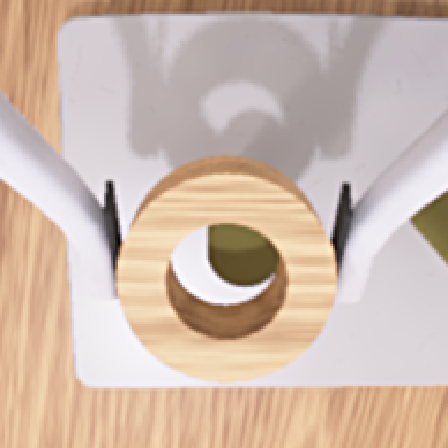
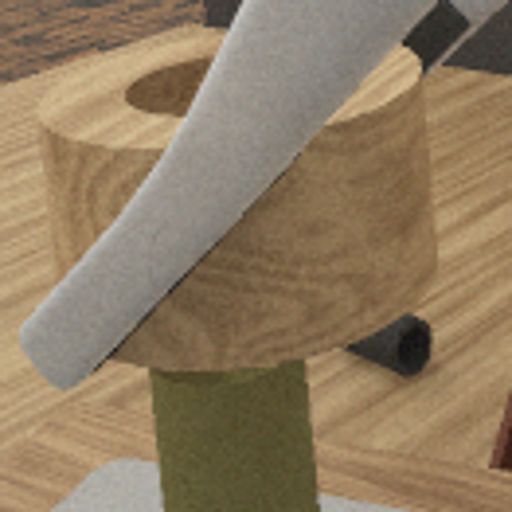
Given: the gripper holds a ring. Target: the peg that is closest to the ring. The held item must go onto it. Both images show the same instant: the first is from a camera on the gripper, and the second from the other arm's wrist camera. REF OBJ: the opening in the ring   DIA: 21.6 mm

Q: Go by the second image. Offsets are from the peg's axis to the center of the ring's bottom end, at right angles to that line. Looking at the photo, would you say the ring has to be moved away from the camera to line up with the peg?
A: No
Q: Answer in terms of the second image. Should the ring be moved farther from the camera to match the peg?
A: No
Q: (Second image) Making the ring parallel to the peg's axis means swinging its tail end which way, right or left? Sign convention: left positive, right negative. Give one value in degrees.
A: 0
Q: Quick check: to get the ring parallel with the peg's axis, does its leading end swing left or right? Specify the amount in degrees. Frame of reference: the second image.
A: 0°
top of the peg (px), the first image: [244, 251]
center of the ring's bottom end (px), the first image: [225, 252]
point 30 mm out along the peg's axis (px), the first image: [250, 297]
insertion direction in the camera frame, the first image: [0.00, -0.35, 0.94]
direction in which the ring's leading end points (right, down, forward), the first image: [0.00, -0.35, 0.94]
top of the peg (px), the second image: [225, 344]
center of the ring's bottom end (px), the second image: [250, 276]
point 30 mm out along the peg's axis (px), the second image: [196, 51]
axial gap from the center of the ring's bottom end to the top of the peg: 5.4 mm
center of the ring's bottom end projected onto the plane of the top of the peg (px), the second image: [255, 328]
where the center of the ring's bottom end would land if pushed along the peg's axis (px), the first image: [225, 245]
